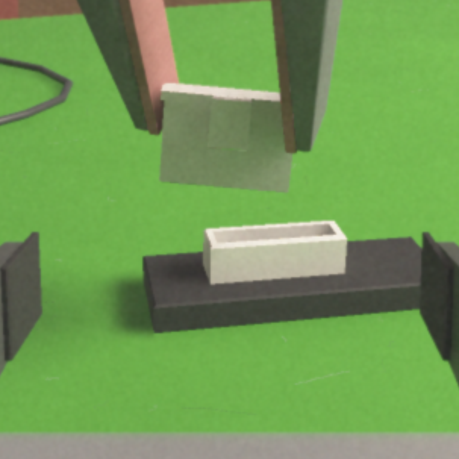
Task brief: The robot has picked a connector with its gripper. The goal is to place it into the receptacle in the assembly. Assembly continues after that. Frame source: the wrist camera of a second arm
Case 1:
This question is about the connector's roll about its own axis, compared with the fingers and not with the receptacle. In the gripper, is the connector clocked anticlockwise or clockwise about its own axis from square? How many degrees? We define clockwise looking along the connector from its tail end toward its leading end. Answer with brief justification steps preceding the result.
Across its leading end, its midline runs from (160,177) to (287,188)
Square in the fingers, that would run from (165,170) to (285,196)
So it's rolled about 18° anticlockwise
Answer: 18 deg anticlockwise
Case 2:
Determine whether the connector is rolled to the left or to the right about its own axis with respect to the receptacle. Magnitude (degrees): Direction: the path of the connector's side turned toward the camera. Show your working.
Across its leading end, its midline runs from (160,177) to (287,188)
Matched to the receptacle, that would run from (160,182) to (285,183)
So it's rolled about 12° to the left
Answer: 12 deg left
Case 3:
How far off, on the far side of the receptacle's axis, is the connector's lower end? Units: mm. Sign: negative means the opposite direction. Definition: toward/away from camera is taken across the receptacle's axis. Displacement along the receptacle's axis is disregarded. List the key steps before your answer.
Leading end at (224,183), receptacle at (274,233)
Gap along the axis ≈ 15.9 mm
Pushed straight in, it lands at (222,251)
Its miss has a component of 20.0 px nearer to the camera
Scale that way ≈ 1.97 px/mm
Offset = 20.0 / 1.97 = 10.2 mm
Answer: -10.2
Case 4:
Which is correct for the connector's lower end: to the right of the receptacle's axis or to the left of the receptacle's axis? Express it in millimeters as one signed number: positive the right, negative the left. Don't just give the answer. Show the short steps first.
Leading end at (224,183), receptacle at (274,233)
Gap along the axis ≈ 15.9 mm
Pushed straight in, it lands at (222,251)
Its miss has a component of 51.4 px to the left
Scale that way ≈ 4.5 px/mm
Offset = 51.4 / 4.5 = 11.4 mm
Answer: -11.4
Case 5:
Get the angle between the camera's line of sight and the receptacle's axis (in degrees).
65
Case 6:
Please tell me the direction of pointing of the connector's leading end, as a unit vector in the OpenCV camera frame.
[-0.09, 0.95, 0.30]
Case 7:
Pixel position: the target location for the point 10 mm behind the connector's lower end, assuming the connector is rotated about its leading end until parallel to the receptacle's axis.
(225,138)
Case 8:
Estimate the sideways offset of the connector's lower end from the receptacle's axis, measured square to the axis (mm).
15.3
